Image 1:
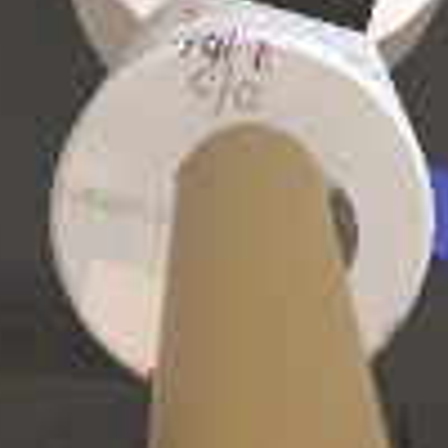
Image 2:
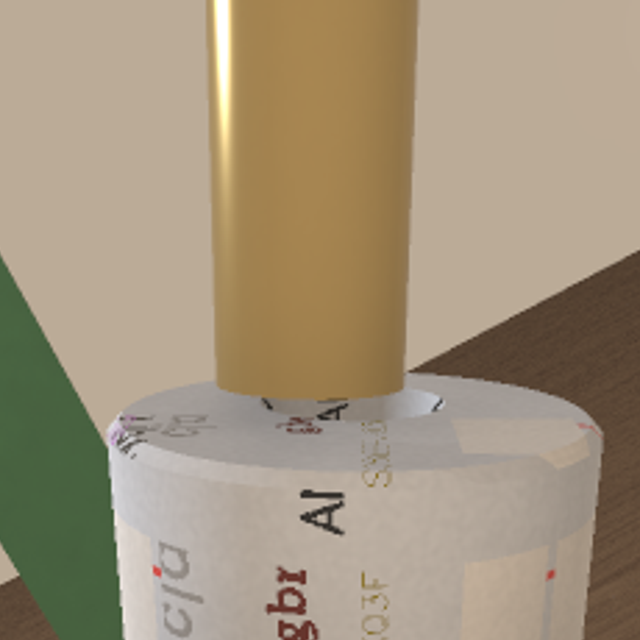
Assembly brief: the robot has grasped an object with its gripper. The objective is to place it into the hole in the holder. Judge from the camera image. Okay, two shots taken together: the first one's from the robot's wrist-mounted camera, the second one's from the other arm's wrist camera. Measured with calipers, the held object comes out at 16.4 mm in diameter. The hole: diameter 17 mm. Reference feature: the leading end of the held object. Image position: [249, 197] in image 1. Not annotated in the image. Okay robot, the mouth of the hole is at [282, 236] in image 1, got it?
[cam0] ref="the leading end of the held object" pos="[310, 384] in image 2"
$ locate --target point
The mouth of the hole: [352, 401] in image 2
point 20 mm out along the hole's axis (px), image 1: [282, 281]
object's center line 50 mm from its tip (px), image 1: [259, 335]
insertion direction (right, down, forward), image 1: [0.04, -0.31, 0.95]
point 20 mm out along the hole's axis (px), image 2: [354, 162]
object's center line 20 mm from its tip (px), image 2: [311, 130]
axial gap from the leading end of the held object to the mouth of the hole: 2.4 mm
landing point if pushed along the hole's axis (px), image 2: [310, 411]
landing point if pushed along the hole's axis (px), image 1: [250, 193]

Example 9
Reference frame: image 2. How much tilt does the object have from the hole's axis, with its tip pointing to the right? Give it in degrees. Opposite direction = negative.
-1

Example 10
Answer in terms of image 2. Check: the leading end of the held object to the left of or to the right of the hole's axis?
left

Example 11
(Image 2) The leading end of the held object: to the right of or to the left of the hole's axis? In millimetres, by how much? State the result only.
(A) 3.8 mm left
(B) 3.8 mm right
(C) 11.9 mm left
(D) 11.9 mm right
A

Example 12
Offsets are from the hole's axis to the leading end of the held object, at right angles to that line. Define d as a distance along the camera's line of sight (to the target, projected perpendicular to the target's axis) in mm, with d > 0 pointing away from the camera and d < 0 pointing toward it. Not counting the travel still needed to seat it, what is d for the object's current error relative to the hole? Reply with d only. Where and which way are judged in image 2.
-4.8

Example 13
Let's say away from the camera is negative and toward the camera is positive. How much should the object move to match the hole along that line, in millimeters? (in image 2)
-4.8 mm

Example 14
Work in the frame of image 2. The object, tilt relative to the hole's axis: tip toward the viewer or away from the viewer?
toward
